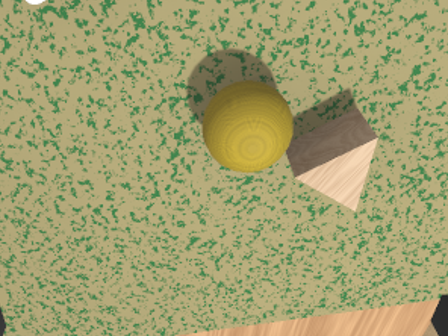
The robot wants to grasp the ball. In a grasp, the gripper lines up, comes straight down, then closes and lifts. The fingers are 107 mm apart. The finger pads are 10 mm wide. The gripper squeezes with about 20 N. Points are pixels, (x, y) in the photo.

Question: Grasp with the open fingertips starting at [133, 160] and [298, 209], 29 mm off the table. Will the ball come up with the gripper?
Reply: No.
